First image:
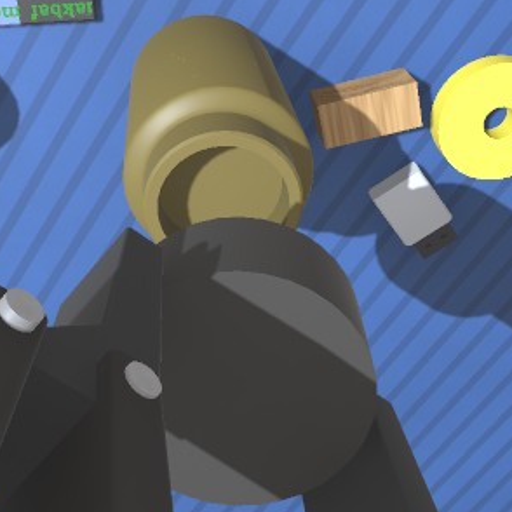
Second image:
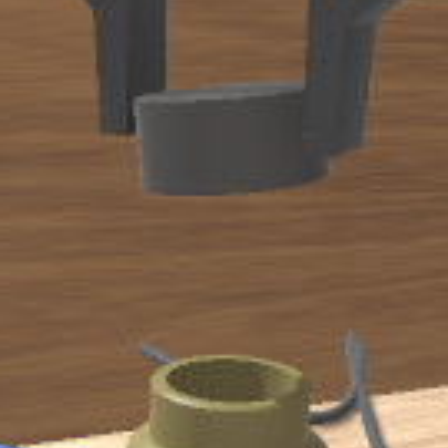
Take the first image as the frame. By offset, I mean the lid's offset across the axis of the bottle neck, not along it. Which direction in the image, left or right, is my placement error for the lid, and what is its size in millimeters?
Left, 1 mm

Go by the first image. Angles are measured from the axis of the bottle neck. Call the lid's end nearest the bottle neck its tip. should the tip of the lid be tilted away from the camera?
no

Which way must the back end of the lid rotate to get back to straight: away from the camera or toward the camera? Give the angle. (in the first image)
Away from the camera, 5°

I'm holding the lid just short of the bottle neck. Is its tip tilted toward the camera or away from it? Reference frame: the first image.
Away from the camera.

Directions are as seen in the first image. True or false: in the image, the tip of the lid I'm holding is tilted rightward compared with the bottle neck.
True

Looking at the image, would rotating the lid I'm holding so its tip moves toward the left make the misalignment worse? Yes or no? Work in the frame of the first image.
No
